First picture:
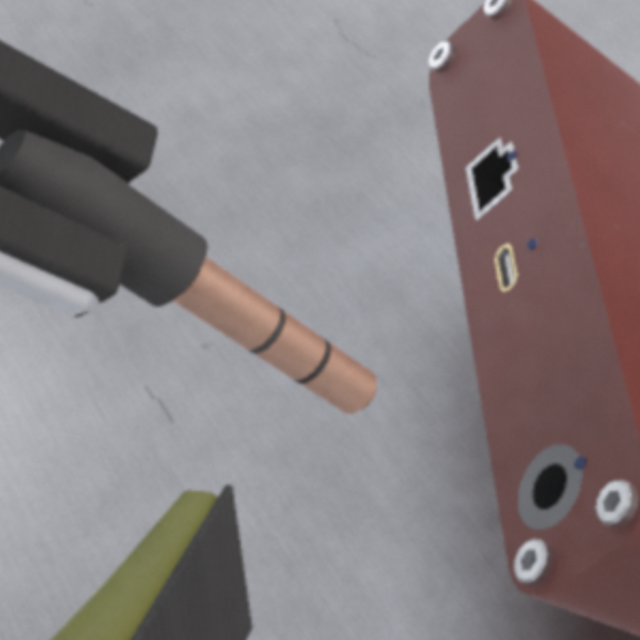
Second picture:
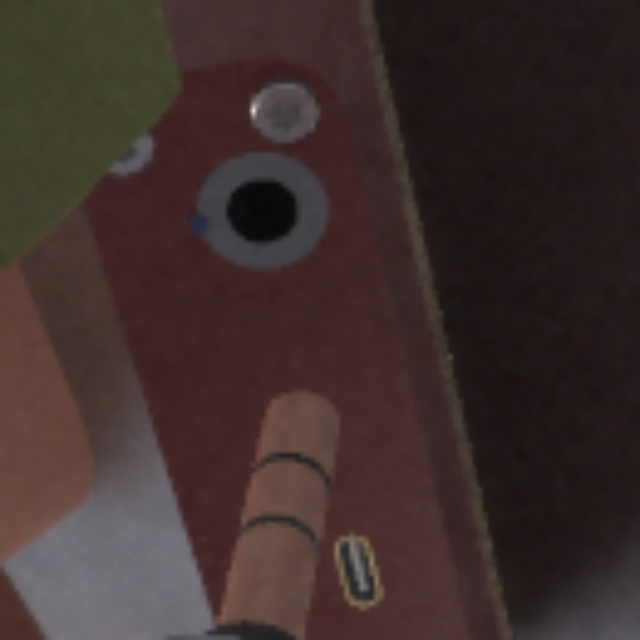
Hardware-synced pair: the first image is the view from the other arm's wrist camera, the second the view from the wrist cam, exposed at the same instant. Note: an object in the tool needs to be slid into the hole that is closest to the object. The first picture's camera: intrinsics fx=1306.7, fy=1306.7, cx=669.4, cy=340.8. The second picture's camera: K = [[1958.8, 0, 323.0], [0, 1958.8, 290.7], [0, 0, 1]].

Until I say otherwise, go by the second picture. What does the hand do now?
Tilt the object's tail end 6° right and 5° toward the camera, pivoting on its leading end. Move the object 4.3 mm left and 3.9 mm toward the camera. Then guide it straight in.
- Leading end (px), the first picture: (363, 395)
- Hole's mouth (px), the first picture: (549, 486)
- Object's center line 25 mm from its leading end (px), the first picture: (212, 294)
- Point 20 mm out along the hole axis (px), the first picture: (442, 438)
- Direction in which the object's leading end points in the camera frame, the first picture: [0.55, 0.50, 0.67]
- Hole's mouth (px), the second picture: (262, 211)
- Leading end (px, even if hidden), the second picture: (304, 414)
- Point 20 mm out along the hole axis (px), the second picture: (257, 313)
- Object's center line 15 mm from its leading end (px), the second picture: (280, 532)
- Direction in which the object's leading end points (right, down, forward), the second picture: [0.11, -0.56, 0.82]
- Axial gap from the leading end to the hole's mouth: 30.0 mm
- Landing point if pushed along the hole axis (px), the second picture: (306, 248)
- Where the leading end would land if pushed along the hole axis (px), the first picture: (528, 470)
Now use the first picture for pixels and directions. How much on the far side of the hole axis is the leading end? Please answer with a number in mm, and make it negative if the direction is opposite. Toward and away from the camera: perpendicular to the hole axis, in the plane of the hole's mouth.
5.8
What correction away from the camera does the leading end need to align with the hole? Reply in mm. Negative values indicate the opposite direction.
-5.8
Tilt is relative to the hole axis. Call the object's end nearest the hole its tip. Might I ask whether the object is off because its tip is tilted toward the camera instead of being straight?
No
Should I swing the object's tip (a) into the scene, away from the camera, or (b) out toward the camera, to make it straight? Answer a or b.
b
